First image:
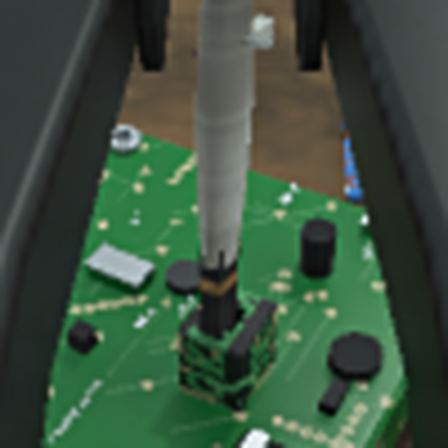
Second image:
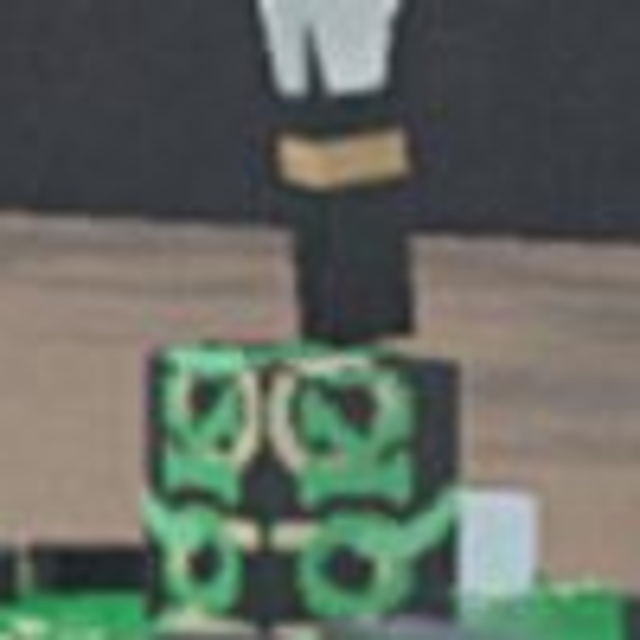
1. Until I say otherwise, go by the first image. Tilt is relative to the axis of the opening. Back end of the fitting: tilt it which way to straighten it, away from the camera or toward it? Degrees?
Toward the camera, 8.8°
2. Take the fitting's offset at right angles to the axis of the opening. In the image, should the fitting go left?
No
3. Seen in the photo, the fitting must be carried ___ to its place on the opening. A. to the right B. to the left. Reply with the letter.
A
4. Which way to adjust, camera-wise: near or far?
Far.
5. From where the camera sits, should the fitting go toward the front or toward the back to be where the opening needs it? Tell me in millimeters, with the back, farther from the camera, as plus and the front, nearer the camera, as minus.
+2.5 mm
